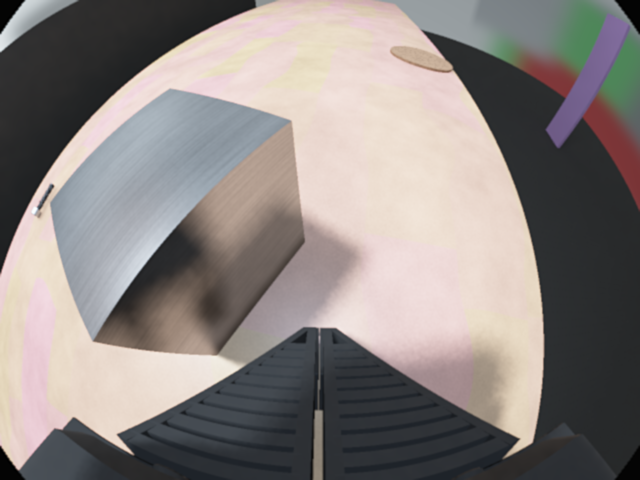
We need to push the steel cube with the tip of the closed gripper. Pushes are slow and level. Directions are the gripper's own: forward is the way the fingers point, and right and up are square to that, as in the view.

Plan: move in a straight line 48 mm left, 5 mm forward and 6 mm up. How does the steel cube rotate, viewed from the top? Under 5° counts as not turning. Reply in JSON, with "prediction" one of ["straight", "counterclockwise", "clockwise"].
{"prediction": "clockwise"}

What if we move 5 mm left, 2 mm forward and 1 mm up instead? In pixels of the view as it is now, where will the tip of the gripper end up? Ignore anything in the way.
[306, 340]

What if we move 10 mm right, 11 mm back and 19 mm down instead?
[347, 402]
